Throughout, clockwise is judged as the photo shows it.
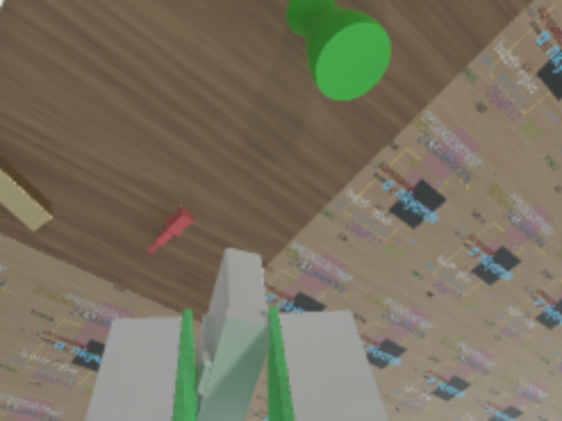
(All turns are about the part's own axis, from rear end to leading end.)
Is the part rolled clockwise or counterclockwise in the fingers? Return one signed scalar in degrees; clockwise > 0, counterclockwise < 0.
+16
